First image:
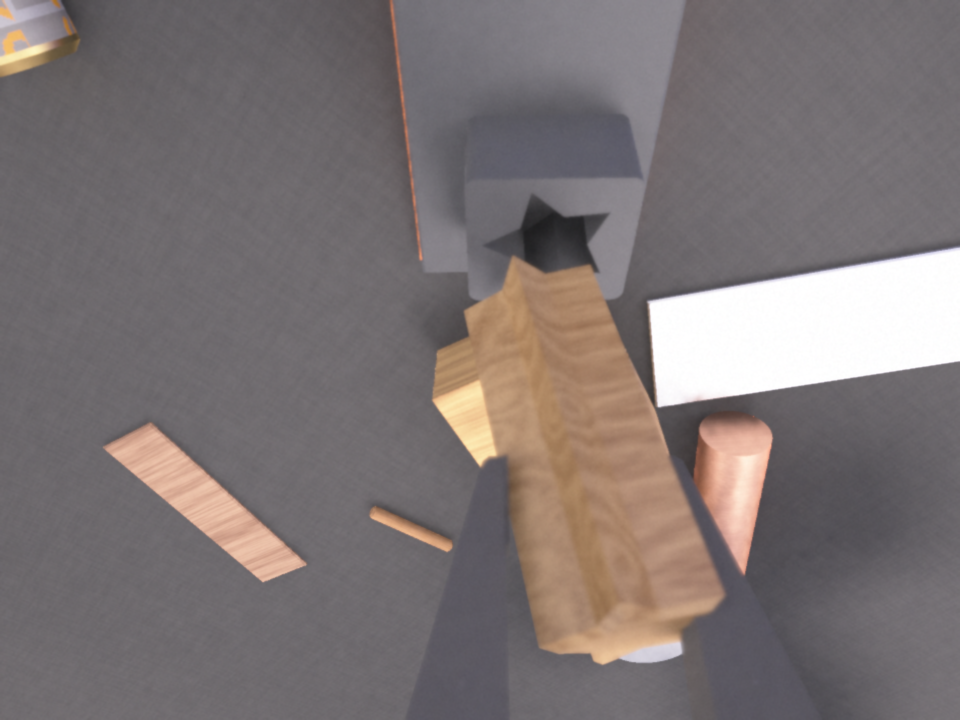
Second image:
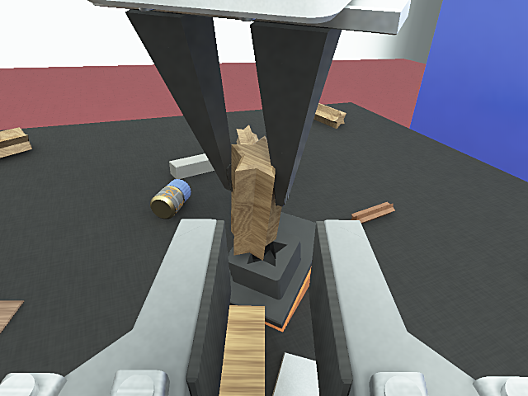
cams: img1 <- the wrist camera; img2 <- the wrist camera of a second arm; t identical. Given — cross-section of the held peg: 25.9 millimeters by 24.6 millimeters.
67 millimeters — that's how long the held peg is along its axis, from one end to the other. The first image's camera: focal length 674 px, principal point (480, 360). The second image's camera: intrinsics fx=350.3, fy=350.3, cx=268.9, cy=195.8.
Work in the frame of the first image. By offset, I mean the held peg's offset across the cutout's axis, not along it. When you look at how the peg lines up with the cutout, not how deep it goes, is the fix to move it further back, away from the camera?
No

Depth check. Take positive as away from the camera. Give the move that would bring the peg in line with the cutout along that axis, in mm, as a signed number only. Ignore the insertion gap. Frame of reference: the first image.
-4

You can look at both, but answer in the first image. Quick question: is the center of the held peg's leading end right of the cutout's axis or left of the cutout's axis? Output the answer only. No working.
Left

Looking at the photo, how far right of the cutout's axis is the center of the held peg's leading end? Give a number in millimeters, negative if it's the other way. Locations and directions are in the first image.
-5

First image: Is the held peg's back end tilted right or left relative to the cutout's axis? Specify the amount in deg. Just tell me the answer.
Right, 10°

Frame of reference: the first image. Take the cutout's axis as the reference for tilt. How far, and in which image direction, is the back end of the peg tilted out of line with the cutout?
10° to the right
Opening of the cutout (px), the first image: (549, 244)
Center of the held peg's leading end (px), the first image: (530, 297)
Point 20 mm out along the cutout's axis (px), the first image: (556, 318)
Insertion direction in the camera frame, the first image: [0.00, -0.79, 0.62]
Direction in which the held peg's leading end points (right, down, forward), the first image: [-0.17, -0.76, 0.62]
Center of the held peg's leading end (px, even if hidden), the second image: (252, 242)
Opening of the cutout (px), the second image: (264, 249)
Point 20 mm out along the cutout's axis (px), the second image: (260, 227)
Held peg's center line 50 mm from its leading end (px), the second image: (257, 181)
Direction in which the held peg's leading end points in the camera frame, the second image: [-0.09, 0.65, 0.75]
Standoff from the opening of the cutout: 10 mm
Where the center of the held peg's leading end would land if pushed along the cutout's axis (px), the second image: (254, 253)
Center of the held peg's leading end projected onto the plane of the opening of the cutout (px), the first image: (528, 262)

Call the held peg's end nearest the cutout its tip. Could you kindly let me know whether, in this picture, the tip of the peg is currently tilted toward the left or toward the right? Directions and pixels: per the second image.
The tip is tilted toward the left.

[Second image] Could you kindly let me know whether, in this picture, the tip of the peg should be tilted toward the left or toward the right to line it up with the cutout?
The tip should be tilted toward the right.
